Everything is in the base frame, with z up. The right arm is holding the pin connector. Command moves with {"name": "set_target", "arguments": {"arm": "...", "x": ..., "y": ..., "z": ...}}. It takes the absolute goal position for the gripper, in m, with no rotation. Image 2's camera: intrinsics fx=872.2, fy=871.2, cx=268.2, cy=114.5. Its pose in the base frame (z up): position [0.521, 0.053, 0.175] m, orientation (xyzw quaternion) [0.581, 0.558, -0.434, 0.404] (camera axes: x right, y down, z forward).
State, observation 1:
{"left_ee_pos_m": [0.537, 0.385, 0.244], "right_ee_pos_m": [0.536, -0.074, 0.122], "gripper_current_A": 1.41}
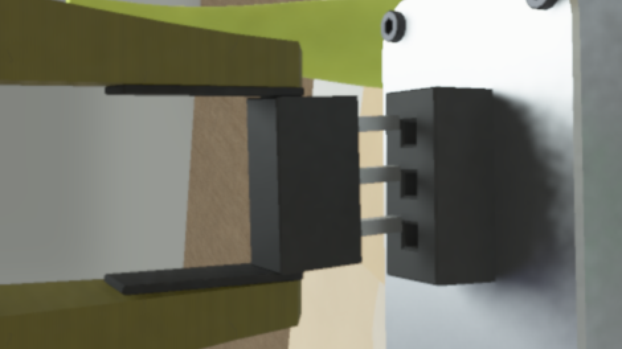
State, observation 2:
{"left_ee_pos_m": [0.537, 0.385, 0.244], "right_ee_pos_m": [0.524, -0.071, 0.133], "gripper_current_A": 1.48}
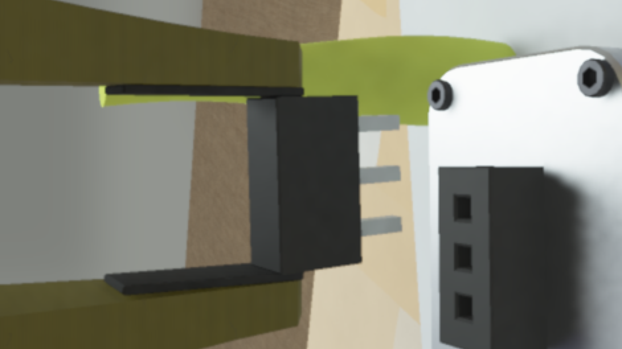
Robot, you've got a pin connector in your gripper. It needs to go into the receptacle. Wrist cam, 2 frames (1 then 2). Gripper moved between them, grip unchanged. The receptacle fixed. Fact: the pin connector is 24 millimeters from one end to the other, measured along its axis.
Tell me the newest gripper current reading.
1.48 A
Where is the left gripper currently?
[0.537, 0.385, 0.244]
